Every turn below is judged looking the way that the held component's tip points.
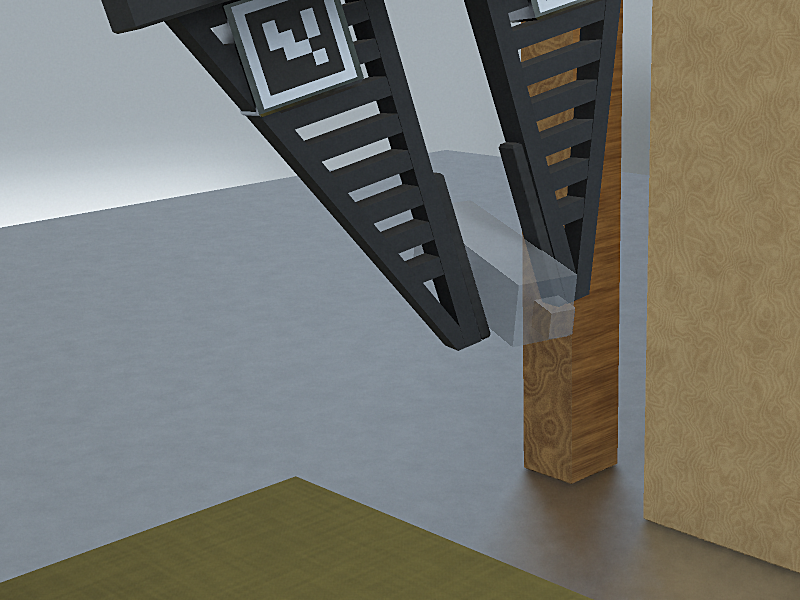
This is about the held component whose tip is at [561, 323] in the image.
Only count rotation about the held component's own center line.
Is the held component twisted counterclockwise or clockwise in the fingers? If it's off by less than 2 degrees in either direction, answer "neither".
Counterclockwise
